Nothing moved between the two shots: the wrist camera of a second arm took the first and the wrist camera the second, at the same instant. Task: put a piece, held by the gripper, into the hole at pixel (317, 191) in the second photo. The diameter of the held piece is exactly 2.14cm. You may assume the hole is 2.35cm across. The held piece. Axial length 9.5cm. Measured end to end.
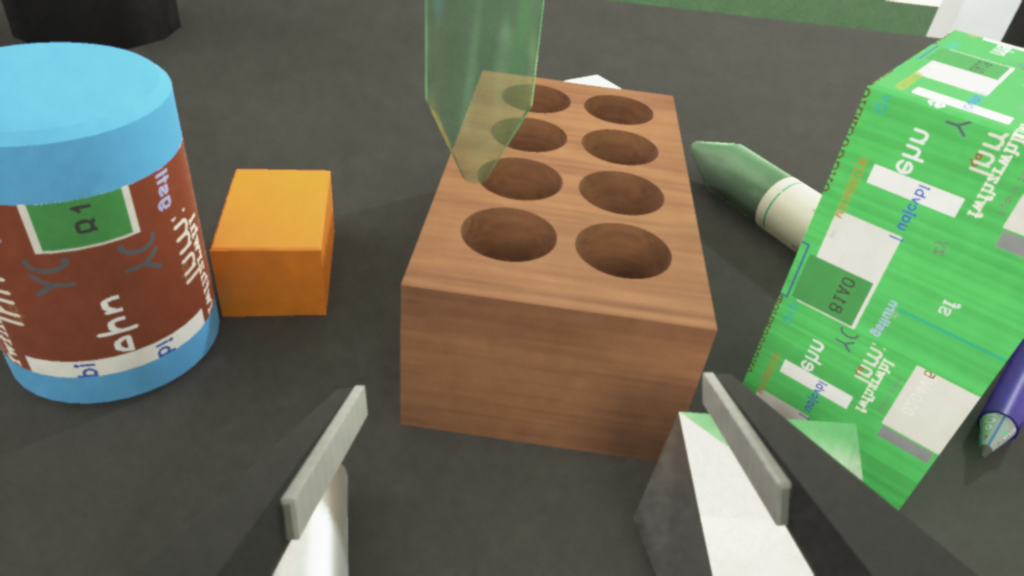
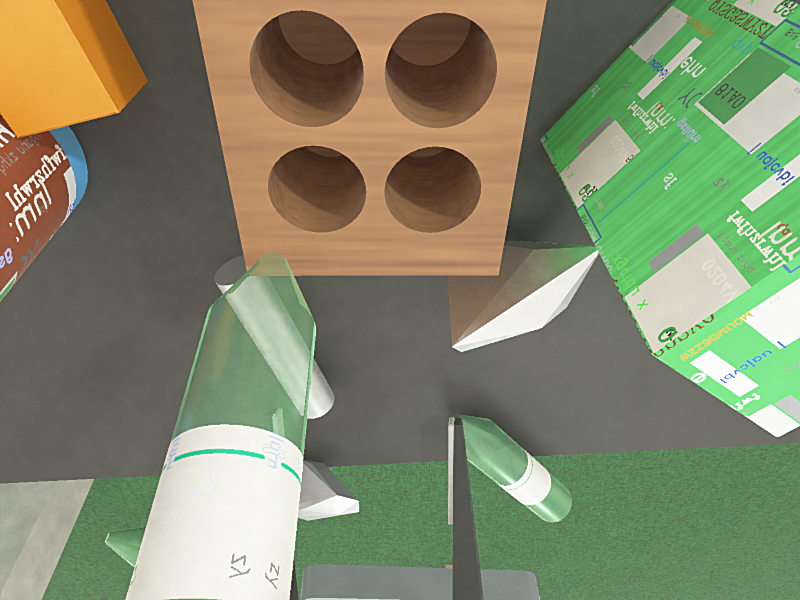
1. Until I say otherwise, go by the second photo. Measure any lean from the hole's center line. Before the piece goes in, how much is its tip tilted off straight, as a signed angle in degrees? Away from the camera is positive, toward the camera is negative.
-6°

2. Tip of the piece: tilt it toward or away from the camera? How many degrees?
Away, 6°

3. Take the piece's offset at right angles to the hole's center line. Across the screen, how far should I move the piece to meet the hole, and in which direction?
6 mm to the right

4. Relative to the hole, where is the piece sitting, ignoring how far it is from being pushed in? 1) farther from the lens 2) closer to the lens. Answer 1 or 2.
1

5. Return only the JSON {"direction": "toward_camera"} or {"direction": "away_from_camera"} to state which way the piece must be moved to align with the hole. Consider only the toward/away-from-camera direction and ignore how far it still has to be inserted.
{"direction": "toward_camera"}

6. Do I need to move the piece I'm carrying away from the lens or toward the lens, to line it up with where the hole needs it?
I need to move it toward the lens.

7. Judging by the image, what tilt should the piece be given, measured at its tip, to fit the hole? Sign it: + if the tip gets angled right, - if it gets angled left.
2°

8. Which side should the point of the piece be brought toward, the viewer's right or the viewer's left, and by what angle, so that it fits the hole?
The viewer's right, 2°
